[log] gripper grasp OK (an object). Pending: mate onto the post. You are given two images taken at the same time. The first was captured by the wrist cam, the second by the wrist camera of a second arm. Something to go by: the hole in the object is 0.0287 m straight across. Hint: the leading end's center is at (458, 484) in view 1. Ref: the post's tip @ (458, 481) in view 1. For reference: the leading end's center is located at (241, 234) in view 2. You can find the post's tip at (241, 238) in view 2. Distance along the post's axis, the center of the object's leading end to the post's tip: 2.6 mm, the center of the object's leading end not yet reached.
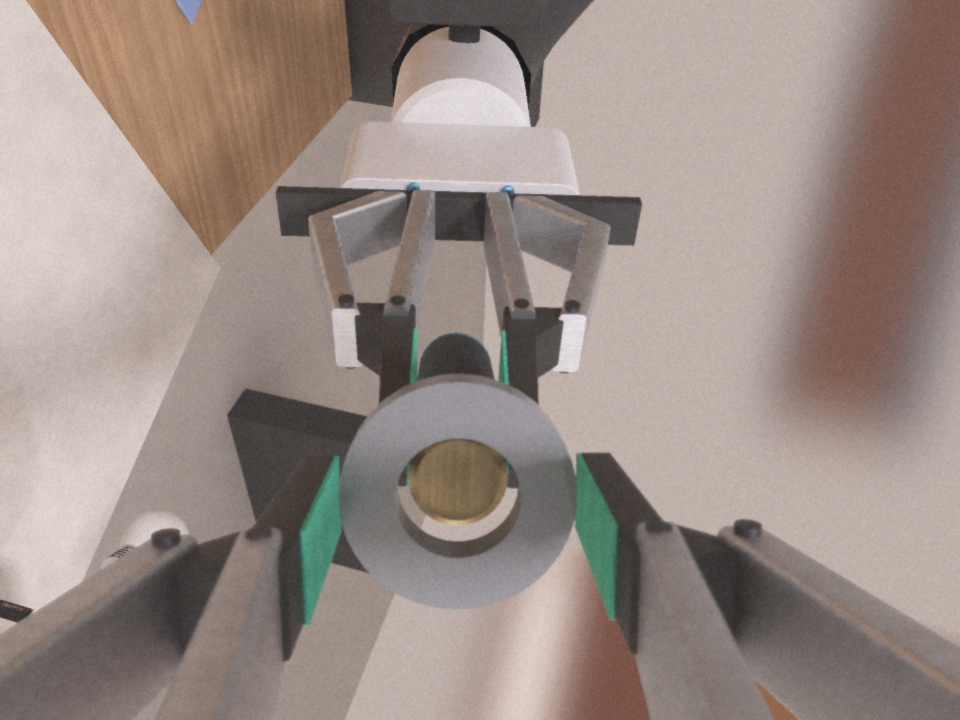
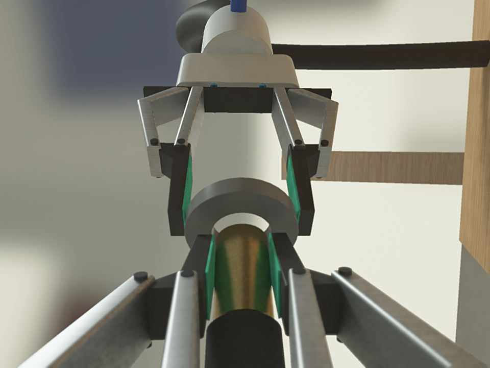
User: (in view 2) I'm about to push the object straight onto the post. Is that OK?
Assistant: Yes. It's lined up and straight, so push it straight on.

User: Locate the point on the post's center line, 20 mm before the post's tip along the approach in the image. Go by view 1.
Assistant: (458, 511)

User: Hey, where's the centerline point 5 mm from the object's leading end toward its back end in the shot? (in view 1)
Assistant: (458, 491)

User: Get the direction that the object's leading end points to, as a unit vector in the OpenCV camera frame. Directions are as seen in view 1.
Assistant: [-0.03, -0.19, 0.98]

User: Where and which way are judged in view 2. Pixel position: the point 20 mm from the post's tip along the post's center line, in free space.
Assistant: (240, 209)

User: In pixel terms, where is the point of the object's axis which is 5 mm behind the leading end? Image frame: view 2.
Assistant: (241, 226)

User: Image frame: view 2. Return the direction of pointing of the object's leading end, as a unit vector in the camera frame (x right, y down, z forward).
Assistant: [0.03, 0.64, -0.76]

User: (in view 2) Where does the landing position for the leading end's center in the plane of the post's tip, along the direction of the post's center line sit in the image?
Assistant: (241, 238)

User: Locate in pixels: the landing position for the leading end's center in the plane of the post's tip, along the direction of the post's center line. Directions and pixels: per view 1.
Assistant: (458, 481)
